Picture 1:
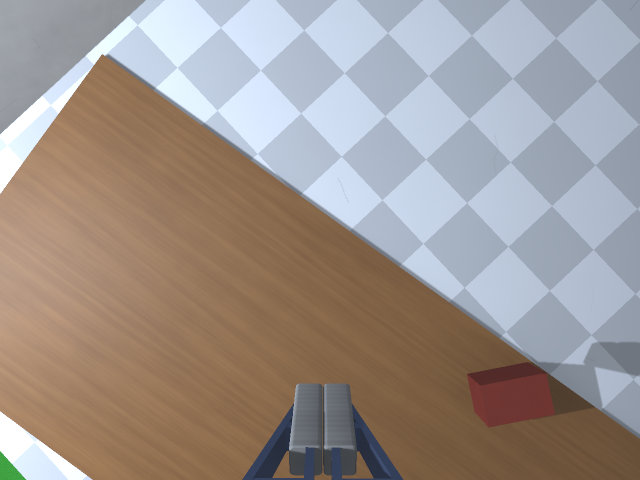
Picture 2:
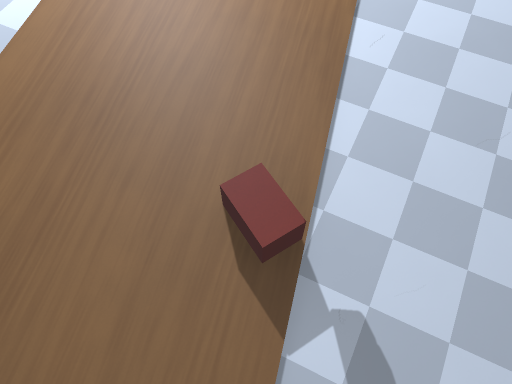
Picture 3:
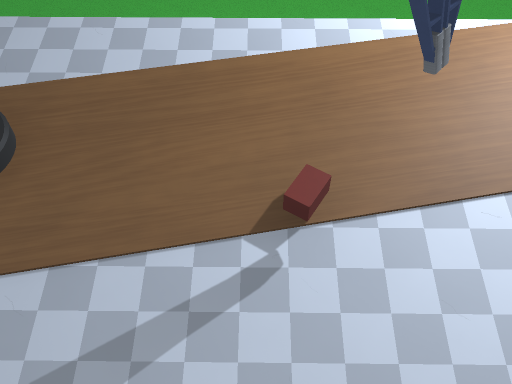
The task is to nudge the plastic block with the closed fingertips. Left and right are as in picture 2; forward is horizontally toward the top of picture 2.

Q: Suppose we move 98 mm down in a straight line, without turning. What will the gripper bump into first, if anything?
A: The table
